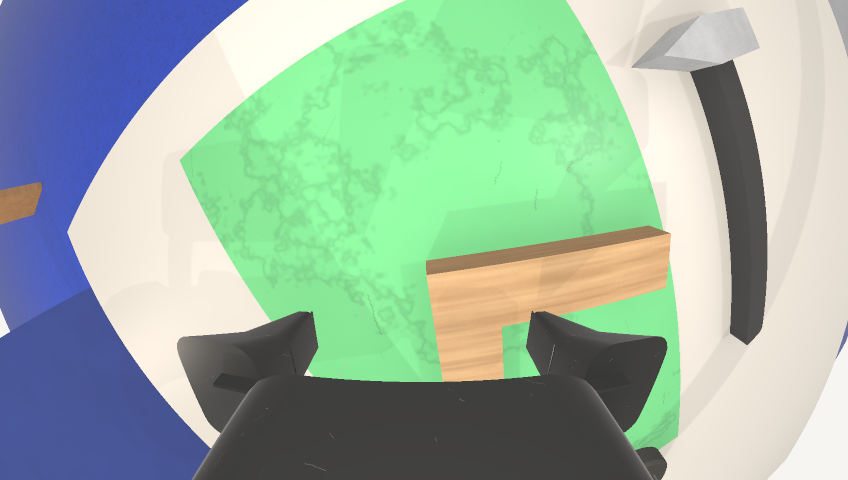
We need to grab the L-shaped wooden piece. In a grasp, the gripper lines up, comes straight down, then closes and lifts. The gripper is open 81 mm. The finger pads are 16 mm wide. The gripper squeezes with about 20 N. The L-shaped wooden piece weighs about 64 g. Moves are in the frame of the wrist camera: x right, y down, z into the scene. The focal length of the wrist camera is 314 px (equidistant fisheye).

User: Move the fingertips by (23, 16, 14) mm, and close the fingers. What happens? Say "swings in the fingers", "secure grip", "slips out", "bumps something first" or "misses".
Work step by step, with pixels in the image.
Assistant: Open fingertips: (380, 359) and (562, 352)
Their height above the table: 21 mm
Way in: clear.
Between the pads: nothing. They close 3 mm short of it.
Answer: misses

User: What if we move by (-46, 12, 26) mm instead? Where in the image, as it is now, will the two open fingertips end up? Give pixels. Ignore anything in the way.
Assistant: (251, 331) and (411, 341)

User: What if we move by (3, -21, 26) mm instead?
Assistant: (339, 268) and (518, 268)

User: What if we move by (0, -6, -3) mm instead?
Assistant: (311, 316) and (532, 316)

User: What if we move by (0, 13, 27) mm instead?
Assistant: (336, 340) and (508, 340)

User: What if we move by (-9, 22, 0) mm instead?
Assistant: (299, 379) and (502, 383)

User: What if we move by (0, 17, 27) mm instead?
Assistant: (336, 347) and (508, 347)
